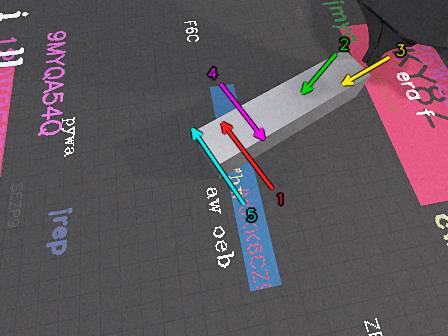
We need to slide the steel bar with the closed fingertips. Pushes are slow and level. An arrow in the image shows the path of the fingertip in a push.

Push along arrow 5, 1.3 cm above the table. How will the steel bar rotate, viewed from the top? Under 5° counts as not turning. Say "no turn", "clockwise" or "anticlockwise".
clockwise
